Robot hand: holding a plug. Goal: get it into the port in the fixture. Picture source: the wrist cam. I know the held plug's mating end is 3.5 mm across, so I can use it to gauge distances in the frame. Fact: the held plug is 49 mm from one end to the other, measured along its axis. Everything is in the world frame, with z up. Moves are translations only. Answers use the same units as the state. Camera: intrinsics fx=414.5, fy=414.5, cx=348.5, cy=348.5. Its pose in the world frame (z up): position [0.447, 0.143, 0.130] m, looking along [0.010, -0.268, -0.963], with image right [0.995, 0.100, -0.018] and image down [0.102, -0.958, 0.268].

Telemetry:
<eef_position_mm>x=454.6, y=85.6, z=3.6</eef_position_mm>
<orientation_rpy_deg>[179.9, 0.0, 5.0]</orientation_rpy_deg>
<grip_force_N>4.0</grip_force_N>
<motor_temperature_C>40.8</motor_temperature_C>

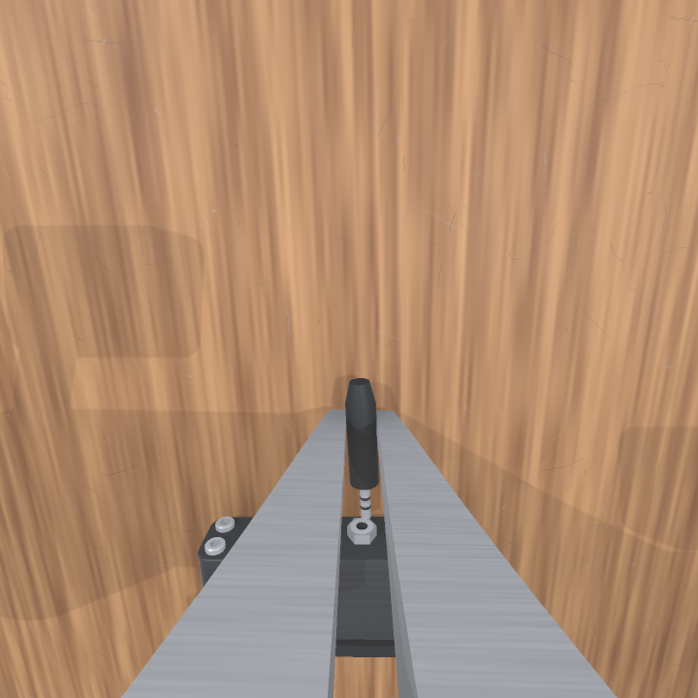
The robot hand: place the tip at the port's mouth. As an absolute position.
x=453.3, y=84.3, z=6.5
